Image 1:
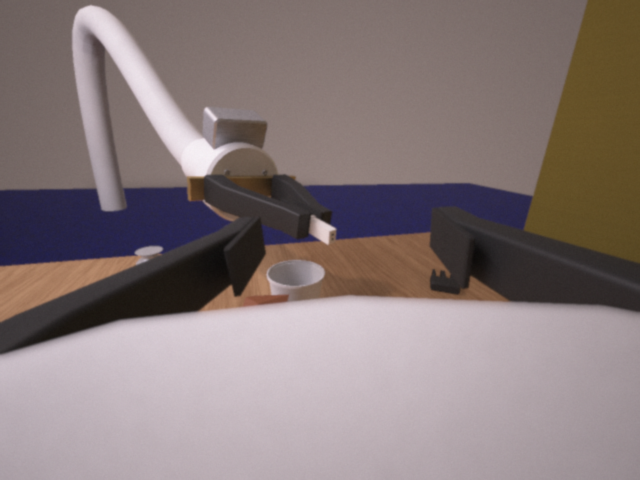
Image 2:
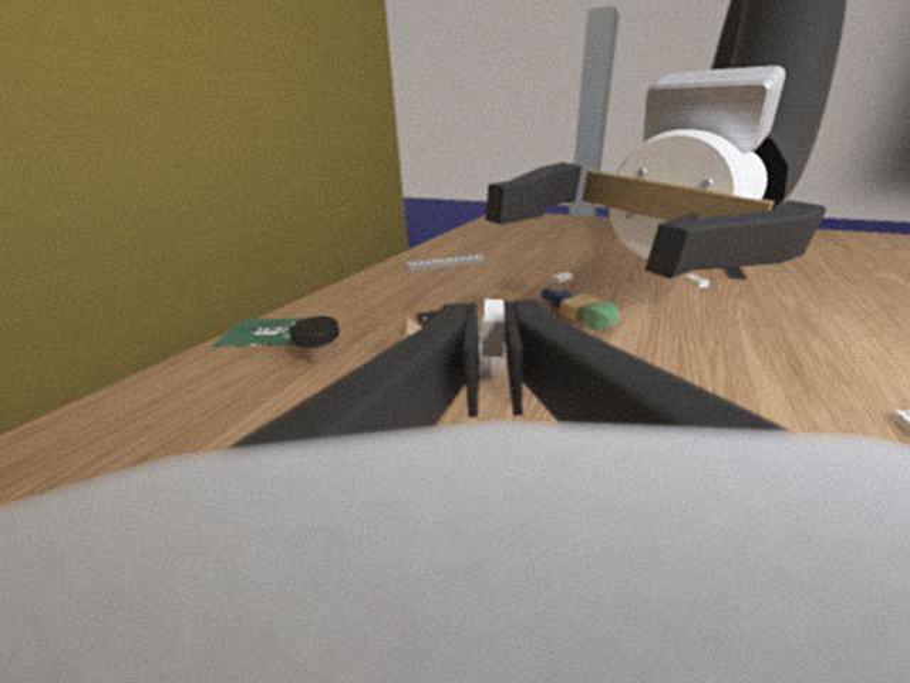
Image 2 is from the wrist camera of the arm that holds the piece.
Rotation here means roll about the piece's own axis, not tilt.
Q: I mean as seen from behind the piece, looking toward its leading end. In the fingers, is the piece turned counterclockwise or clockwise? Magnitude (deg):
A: Clockwise, 6 deg
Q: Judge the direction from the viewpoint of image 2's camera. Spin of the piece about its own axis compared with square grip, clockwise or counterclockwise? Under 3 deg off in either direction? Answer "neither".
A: Clockwise
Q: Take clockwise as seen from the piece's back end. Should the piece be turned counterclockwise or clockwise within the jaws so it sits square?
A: Counterclockwise
